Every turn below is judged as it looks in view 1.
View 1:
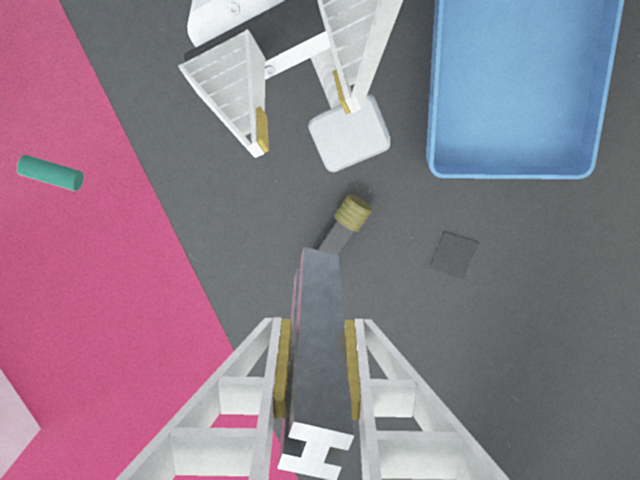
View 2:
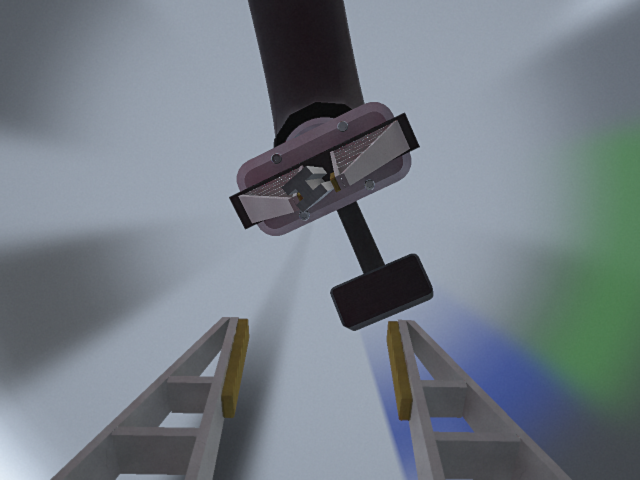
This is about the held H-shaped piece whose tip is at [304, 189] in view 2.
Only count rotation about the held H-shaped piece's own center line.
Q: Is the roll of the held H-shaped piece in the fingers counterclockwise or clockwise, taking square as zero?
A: Clockwise
